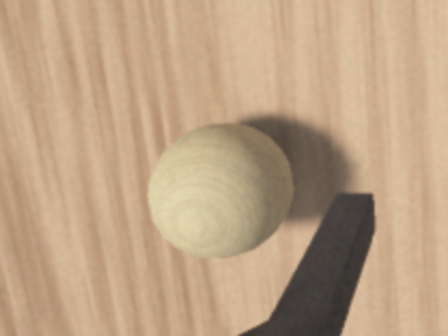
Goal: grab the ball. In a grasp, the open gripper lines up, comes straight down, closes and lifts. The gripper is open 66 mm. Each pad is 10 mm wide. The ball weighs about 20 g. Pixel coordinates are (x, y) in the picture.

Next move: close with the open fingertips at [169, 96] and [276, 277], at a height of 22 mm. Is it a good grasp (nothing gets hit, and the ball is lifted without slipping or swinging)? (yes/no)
yes
